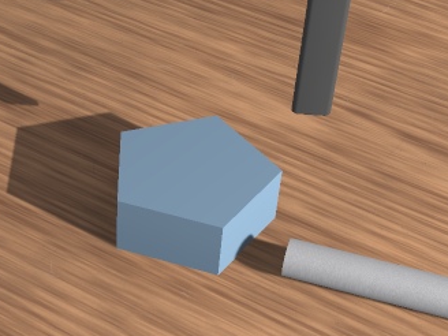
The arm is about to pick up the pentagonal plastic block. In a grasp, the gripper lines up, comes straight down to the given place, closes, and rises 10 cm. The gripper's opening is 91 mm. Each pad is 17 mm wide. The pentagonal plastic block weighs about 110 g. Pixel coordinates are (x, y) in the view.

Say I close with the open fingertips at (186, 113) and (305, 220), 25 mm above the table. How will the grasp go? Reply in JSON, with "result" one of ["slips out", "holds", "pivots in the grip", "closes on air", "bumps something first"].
{"result": "holds"}
